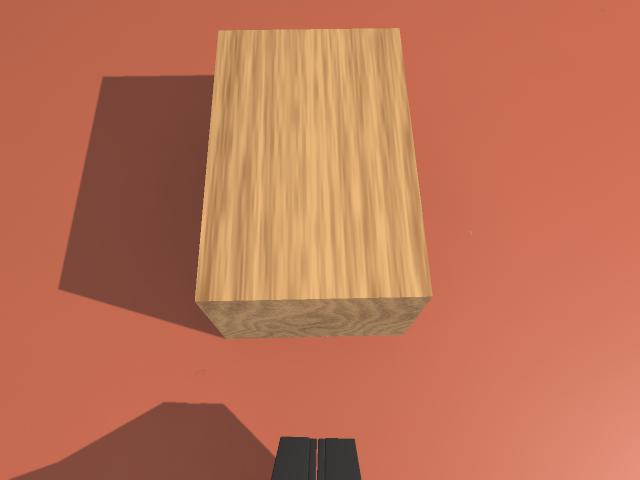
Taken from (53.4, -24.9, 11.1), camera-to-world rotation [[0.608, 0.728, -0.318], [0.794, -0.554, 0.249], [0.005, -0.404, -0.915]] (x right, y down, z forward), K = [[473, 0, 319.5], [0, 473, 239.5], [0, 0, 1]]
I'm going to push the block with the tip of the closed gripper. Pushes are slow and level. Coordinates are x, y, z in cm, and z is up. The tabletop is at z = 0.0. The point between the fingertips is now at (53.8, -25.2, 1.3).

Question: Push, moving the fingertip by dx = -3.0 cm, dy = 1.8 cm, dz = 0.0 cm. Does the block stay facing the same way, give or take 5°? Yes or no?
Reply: Yes

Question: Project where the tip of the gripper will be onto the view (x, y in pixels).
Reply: (299, 291)
